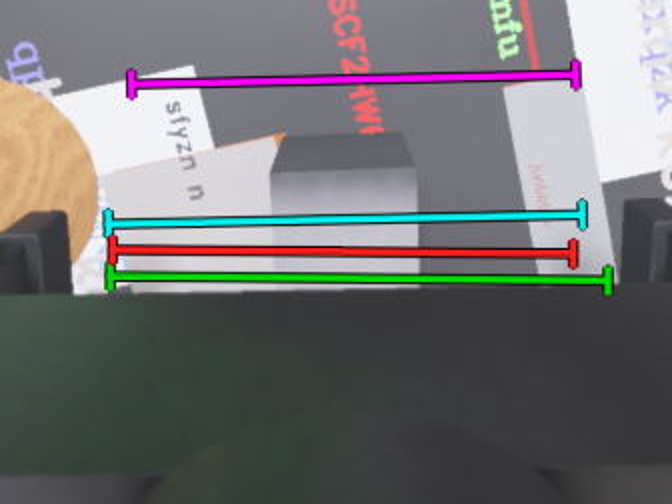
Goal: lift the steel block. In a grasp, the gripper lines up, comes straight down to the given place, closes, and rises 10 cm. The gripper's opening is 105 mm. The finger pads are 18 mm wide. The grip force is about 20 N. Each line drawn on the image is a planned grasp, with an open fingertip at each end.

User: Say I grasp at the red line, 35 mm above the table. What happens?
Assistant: It's held firmly, and lifts cleanly.
